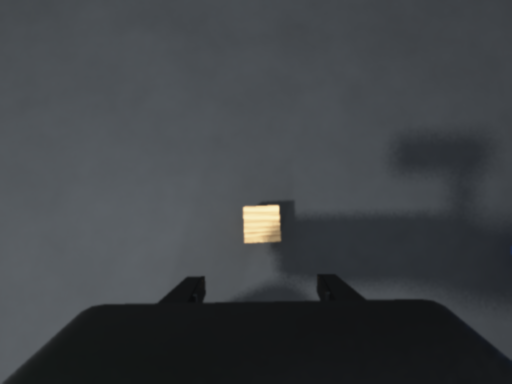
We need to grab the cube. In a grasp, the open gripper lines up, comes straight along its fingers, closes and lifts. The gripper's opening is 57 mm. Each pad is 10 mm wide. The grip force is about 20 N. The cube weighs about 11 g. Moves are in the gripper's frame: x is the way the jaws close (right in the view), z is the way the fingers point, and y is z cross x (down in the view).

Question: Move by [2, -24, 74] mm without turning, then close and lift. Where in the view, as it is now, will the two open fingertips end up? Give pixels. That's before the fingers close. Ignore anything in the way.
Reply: [225, 208] and [298, 207]

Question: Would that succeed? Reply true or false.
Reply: true

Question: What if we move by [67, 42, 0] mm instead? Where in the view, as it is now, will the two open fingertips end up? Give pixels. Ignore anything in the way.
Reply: [334, 355] and [441, 354]

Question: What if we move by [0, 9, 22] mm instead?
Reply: [213, 280] and [308, 278]
